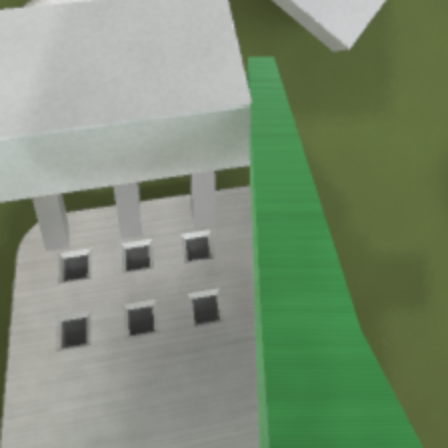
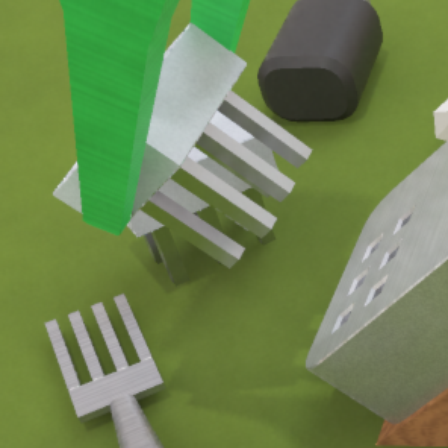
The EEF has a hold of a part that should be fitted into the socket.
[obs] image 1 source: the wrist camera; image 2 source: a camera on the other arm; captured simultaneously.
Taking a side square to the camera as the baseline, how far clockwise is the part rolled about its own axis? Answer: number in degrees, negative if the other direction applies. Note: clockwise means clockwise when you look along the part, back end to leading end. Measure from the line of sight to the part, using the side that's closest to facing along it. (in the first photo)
4
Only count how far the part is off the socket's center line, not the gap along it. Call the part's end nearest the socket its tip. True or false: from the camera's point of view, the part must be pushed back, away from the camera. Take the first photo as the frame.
False
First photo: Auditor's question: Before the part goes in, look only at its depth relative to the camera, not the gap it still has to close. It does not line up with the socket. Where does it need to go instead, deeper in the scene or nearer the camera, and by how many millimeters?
Nearer the camera, 2.9 mm
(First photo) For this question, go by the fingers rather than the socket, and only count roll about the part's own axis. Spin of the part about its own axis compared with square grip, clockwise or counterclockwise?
Counterclockwise
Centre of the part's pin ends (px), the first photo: [129, 195]
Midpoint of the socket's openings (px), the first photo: [139, 286]
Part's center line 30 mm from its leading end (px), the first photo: [115, 75]
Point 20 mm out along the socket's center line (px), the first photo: [132, 225]
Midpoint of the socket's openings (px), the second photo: [374, 267]
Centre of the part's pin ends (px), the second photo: [272, 207]
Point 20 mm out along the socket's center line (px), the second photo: [298, 213]
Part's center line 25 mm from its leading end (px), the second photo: [166, 134]
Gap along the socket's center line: 24.7 mm
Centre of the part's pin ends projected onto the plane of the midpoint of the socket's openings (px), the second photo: [366, 274]
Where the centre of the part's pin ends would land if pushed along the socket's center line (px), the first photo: [138, 271]
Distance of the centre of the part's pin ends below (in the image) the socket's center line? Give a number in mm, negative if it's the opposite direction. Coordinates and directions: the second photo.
2.1
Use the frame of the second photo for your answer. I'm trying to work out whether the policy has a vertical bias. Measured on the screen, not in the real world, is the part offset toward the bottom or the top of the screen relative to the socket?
Bottom
